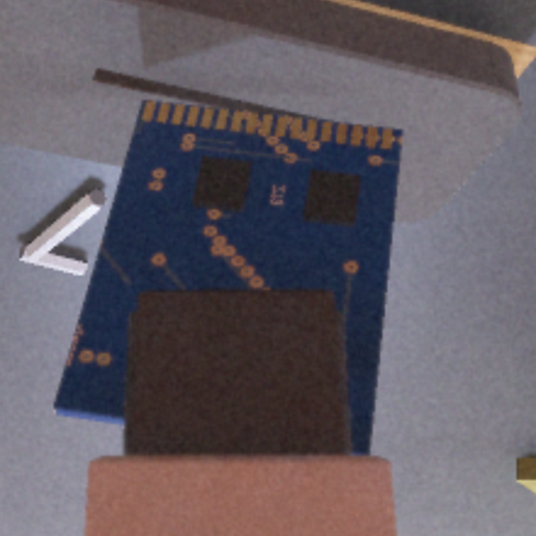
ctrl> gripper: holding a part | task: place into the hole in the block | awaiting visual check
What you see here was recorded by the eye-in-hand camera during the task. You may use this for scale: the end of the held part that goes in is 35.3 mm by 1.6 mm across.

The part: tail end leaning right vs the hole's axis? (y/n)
No
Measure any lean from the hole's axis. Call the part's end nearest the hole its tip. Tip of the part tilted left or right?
Right
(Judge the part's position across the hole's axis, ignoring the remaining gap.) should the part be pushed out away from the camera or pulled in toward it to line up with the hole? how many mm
pushed out away from the camera, 2.4 mm
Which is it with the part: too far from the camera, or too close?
Too close to the camera, 2.4 mm.
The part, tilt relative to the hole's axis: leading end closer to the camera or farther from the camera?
Farther
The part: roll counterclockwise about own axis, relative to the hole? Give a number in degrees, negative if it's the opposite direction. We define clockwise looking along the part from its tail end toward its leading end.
19
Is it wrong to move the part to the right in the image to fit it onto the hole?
Yes
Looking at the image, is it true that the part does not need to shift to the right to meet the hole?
Yes
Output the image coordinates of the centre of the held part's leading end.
(271, 117)
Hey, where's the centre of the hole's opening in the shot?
(220, 102)
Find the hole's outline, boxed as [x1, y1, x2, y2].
[92, 68, 342, 133]
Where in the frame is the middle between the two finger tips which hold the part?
(235, 350)
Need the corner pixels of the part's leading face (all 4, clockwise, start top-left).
(142, 98), (403, 128), (401, 137), (143, 106)
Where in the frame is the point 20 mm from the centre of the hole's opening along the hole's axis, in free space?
(221, 219)
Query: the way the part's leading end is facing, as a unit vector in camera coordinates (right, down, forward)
[0.18, -0.82, 0.54]
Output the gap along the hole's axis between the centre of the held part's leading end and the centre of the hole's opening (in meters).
0.0050 m
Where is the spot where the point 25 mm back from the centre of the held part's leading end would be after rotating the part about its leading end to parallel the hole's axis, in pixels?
(276, 273)
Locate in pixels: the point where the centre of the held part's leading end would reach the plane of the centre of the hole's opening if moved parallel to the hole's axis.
(270, 89)
